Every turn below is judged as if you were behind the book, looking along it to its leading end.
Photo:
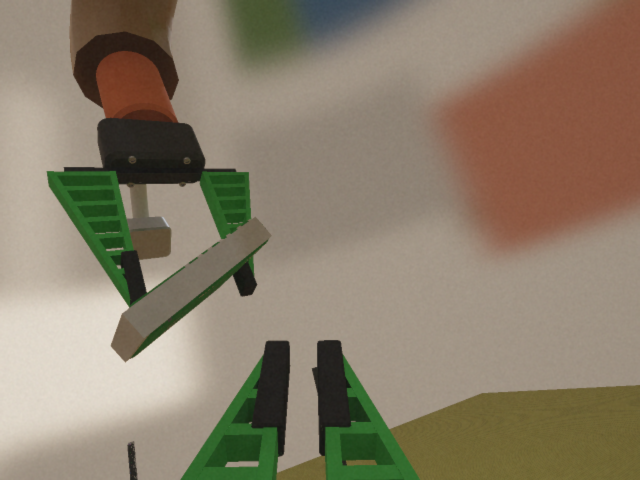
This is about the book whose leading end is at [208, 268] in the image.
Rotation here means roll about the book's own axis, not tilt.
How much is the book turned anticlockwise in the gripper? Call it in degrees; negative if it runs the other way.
-29
